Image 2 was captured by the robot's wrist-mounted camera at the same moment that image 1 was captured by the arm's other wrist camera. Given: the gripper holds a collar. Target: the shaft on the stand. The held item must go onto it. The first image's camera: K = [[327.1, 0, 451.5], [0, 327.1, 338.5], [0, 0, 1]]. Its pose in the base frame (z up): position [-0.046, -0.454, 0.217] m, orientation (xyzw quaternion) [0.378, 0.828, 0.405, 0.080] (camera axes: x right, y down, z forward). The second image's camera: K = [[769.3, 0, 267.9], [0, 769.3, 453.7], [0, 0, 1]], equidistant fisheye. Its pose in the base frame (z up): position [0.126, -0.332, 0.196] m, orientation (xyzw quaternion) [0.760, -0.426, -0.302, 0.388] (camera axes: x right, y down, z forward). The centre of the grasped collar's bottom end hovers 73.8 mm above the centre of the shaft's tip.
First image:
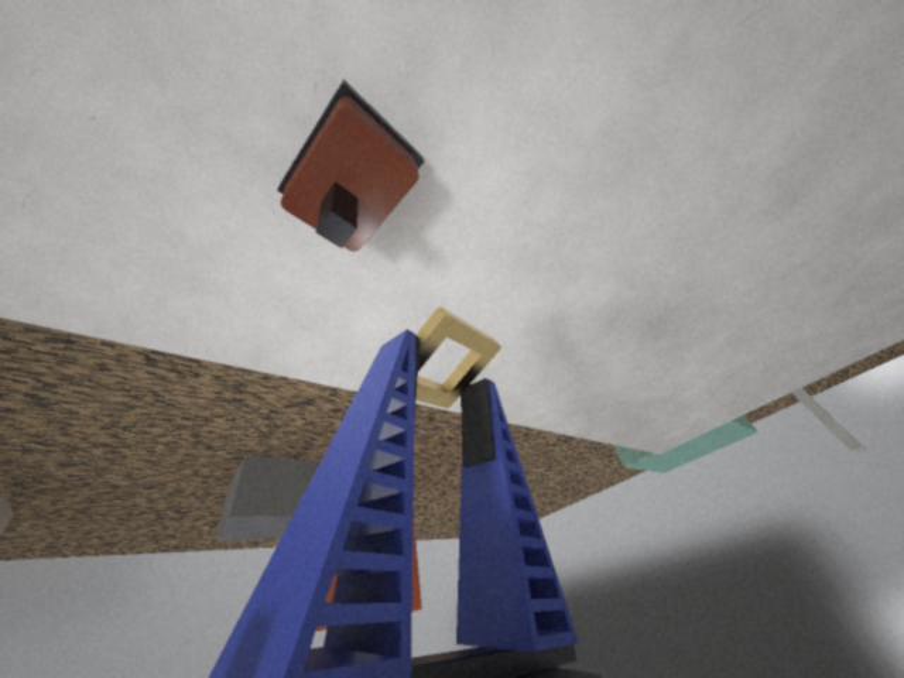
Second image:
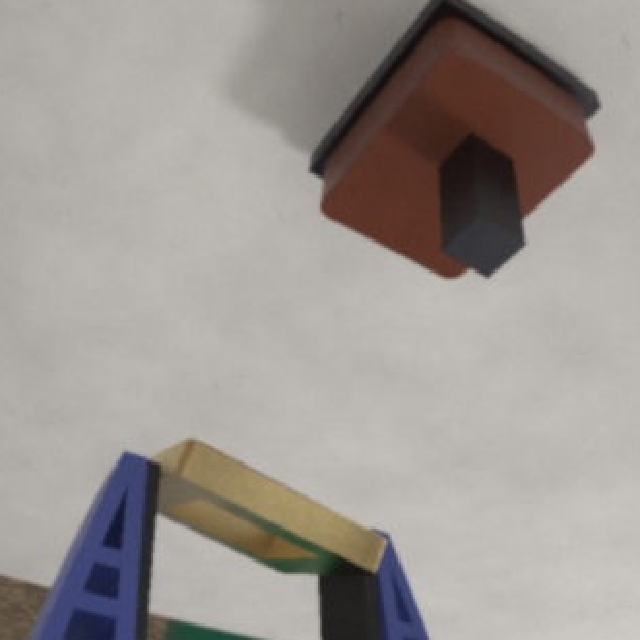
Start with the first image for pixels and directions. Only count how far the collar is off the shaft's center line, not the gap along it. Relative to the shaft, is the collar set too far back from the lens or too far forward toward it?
Too far back from the lens, 13.2 mm.
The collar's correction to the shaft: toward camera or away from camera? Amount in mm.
Toward camera, 13.2 mm.
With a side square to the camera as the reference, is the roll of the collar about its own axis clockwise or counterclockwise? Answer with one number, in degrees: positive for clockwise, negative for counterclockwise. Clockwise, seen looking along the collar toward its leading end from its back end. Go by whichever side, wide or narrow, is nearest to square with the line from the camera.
-22
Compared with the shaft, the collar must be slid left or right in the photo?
Left
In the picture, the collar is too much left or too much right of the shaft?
Too much right
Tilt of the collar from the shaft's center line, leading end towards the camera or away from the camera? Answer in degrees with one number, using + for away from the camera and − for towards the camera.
9
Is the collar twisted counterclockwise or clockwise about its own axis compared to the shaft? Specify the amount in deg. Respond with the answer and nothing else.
1° clockwise
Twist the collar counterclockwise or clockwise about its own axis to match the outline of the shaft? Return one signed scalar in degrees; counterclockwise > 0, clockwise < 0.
1
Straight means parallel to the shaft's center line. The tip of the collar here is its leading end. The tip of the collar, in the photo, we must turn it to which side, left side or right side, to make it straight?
right
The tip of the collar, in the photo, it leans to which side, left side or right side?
left
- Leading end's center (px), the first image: (441, 358)
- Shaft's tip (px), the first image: (336, 230)
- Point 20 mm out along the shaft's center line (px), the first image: (333, 253)
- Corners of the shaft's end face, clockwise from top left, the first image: (330, 211), (357, 229), (341, 248), (315, 232)
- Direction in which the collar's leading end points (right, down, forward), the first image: [-0.46, -0.57, 0.68]
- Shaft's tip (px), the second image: (483, 248)
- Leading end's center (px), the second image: (250, 500)
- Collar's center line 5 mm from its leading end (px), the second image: (239, 527)
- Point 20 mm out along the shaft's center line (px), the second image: (488, 311)
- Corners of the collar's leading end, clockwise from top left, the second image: (131, 465), (190, 435), (391, 540), (293, 546)
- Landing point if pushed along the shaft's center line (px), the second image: (296, 212)
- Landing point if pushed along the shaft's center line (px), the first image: (420, 253)
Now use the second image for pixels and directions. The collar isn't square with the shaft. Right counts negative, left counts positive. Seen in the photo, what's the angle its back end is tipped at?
15°
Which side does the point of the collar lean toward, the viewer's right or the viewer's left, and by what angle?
The viewer's right, 15°
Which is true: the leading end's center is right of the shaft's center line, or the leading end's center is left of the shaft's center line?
Left
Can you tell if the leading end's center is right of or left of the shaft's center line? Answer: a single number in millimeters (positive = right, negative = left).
-43.1
